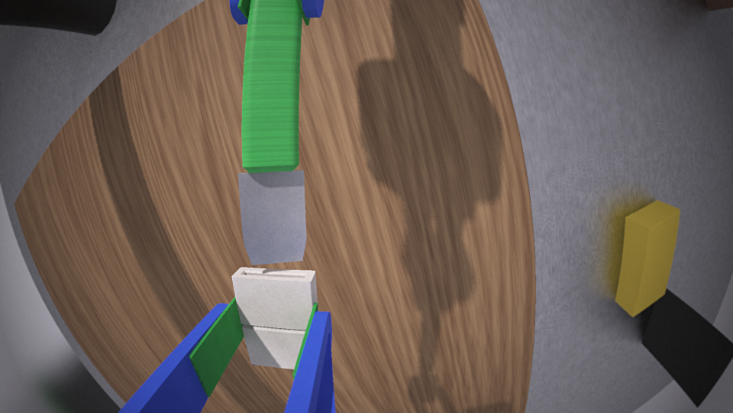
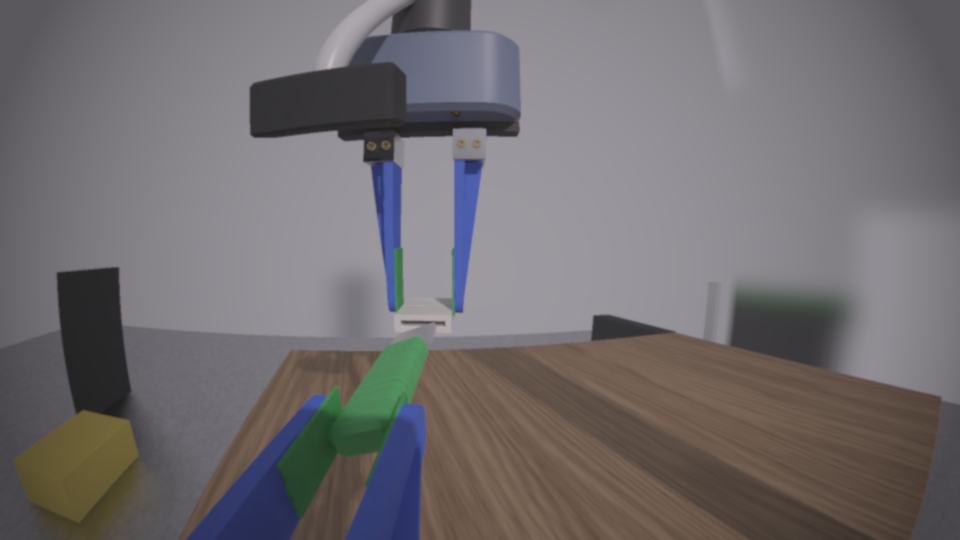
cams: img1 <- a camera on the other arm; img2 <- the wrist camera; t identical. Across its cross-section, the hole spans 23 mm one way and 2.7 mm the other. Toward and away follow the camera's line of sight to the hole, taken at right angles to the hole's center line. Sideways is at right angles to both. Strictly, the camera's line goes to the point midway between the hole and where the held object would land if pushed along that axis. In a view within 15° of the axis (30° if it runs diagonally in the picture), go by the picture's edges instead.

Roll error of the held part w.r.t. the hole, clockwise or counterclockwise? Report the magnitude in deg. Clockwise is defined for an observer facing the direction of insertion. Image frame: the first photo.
counterclockwise, 19 degrees

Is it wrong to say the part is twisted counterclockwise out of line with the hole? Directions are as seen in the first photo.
No

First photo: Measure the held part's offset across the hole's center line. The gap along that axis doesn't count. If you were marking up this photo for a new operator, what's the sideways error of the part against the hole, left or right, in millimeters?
Right, 2 mm

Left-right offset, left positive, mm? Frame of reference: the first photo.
-2 mm

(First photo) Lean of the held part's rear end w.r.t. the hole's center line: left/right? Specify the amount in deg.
0 degrees

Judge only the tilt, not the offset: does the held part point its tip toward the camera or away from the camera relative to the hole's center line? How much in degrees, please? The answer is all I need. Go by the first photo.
0 degrees

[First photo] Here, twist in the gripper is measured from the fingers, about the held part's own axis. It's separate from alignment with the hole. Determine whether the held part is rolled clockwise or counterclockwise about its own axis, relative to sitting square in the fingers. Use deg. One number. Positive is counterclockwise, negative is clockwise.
19

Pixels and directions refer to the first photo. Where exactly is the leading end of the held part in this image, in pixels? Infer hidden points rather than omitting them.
(277, 262)

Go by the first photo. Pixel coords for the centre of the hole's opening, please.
(273, 274)

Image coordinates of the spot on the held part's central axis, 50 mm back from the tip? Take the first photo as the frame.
(270, 115)

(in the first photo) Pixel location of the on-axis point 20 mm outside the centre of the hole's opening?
(267, 219)

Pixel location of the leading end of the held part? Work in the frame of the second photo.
(417, 328)

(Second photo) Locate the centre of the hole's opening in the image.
(422, 323)

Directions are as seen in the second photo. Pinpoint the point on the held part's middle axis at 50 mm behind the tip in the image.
(397, 366)

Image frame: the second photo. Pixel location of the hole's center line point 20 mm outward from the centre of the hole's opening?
(416, 336)

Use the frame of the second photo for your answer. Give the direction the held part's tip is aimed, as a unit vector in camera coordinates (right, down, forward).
[-0.01, -0.14, 0.99]

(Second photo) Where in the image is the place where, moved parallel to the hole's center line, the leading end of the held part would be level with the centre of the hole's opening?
(419, 325)

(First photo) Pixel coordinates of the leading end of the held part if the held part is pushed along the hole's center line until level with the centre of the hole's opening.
(278, 273)
